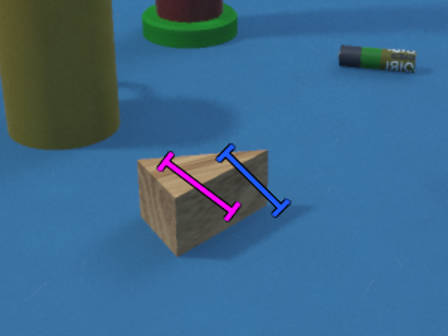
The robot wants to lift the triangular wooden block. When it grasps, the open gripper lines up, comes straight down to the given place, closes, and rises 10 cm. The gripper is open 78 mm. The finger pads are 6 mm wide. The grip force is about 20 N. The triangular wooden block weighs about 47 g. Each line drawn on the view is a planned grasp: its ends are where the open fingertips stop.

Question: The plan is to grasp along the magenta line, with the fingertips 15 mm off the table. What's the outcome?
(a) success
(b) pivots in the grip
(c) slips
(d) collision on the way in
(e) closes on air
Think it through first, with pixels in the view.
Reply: Open fingertips: [165, 161] and [232, 211]
Way in: clear.
The fingers overlap it by 24 mm from their tips.
Width at the pads: 29 mm
Once gripped, the pads press on it about 20° from head-on.
Weight: about 47 g
Center of mass: [195, 197], 13 mm horizontally from the middle of where it's gripped
The pads can hold that.
Answer: a
